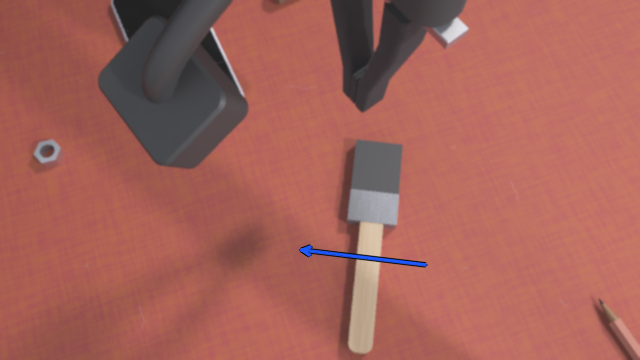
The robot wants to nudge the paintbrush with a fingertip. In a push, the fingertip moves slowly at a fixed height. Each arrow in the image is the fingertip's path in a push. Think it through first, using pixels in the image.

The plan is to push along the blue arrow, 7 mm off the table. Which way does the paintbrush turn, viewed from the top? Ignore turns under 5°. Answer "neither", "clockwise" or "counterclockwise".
Center of mass: [371, 225]
Path: [425, 264] to [301, 250]
Looking along the push, its line passes 27 mm left of the center of mass.
Pushing on the left turns it clockwise.
Answer: clockwise
